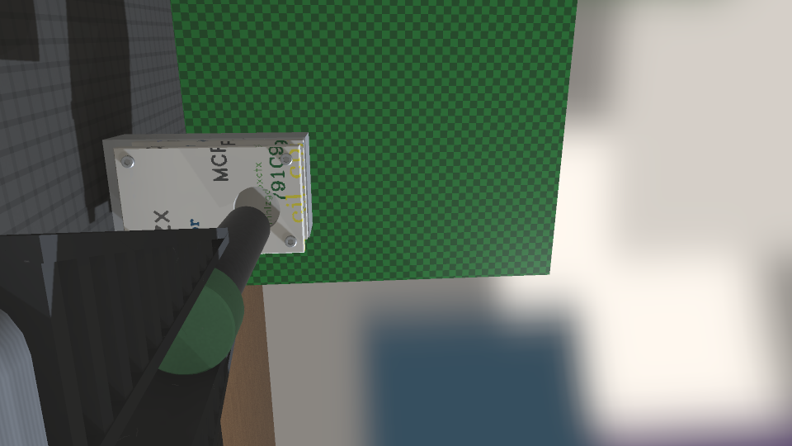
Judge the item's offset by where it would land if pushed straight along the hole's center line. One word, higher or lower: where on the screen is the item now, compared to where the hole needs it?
lower
